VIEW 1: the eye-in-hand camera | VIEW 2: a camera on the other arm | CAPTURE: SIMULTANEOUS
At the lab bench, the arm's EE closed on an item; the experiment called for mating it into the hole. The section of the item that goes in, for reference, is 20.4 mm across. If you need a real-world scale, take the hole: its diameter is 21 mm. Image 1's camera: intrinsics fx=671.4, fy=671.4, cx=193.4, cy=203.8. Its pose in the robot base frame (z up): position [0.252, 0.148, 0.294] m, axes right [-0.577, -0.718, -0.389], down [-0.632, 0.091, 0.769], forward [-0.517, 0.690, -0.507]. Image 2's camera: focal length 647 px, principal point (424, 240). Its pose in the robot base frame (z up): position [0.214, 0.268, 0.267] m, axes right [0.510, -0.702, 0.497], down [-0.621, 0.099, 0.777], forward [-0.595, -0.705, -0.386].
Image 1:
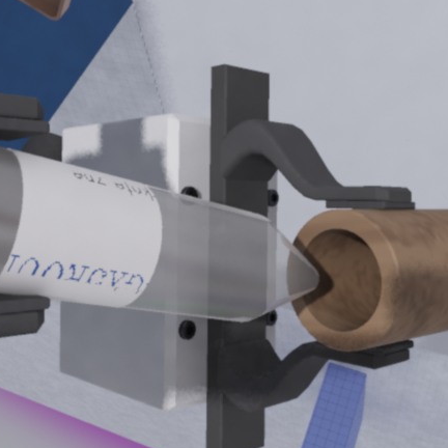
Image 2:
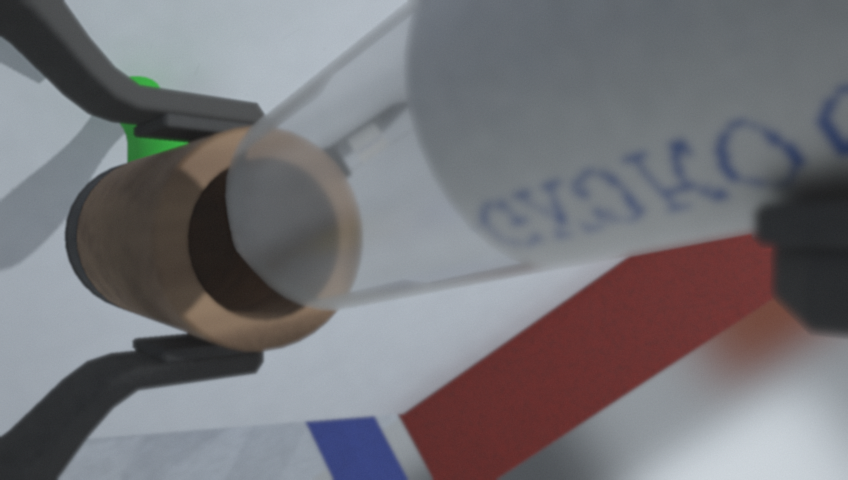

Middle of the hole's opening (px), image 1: (337, 279)
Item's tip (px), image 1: (309, 279)
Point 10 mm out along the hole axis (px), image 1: (305, 283)
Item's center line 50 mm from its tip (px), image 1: (101, 239)
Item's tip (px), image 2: (254, 238)
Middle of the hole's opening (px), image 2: (269, 239)
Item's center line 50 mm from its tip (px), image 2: (587, 87)
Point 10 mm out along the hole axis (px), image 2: (307, 239)
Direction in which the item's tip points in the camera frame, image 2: [-0.60, 0.18, 0.78]
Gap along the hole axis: 4.2 mm
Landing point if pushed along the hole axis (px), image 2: (239, 238)
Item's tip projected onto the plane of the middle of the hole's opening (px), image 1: (322, 277)

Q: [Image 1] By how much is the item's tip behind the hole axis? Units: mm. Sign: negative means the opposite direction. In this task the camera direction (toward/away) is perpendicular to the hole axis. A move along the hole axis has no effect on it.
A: 3.9

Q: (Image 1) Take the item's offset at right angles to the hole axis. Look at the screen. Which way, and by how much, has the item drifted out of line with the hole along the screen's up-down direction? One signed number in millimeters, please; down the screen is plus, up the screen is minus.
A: -0.7 mm

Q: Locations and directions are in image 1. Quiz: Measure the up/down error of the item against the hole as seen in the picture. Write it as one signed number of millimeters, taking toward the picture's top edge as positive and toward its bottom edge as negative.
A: +0.7 mm

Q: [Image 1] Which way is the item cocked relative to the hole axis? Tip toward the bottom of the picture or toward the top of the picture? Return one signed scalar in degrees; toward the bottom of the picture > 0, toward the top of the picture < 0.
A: 11

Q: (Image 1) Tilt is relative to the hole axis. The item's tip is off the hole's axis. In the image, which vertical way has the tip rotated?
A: Down
